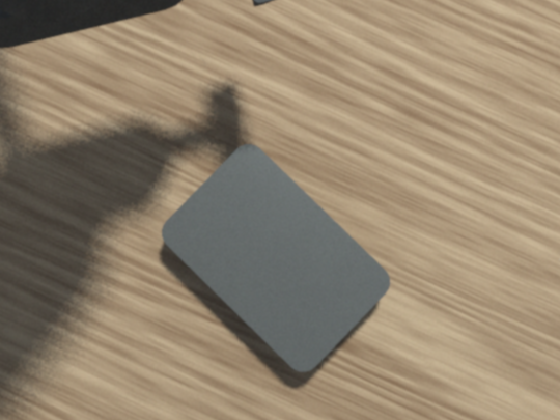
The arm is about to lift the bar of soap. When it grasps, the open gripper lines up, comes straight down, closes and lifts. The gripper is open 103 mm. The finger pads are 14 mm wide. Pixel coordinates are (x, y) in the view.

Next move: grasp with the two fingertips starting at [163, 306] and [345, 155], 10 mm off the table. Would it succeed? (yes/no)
yes
